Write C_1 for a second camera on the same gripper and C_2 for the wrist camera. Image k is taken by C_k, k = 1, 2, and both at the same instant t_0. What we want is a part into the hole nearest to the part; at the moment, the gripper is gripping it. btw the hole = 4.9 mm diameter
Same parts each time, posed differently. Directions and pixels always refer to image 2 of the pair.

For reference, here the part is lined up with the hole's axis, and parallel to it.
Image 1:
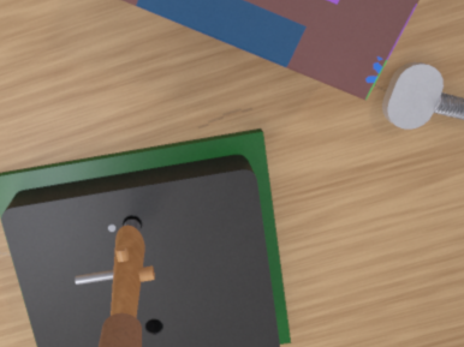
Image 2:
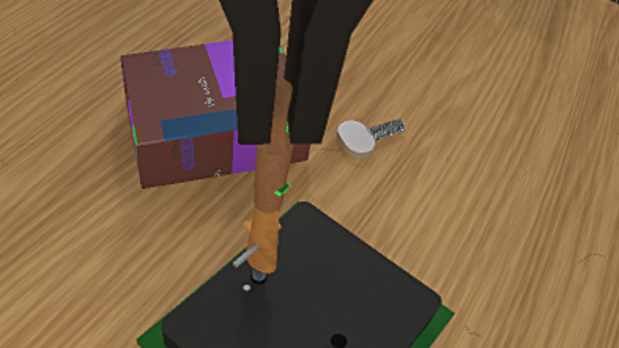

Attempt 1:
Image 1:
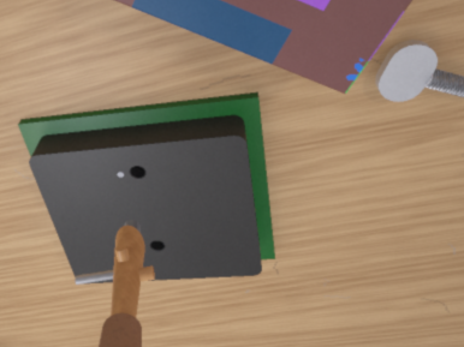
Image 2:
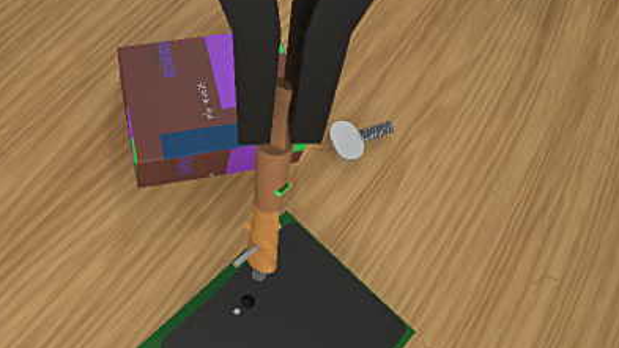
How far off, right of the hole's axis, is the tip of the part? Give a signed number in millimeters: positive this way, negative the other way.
0.0
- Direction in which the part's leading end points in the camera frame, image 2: [-0.01, 0.73, 0.68]

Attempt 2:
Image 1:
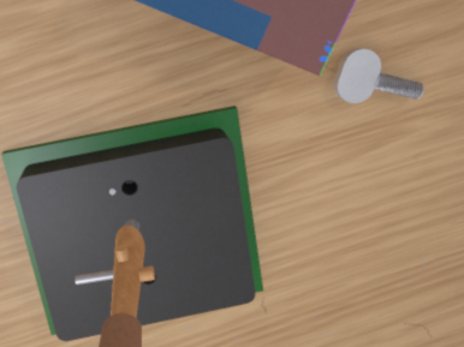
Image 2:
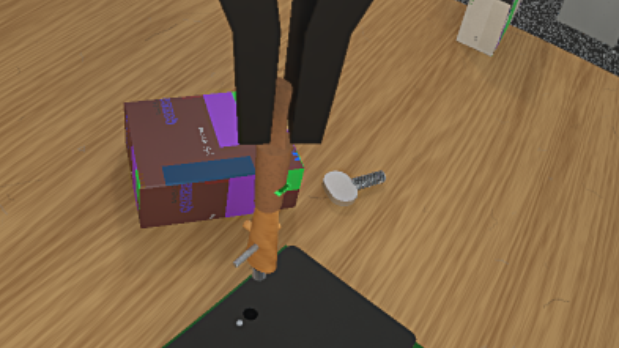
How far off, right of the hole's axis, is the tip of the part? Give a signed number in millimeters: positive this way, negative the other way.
0.0
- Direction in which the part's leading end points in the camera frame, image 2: [-0.01, 0.73, 0.68]
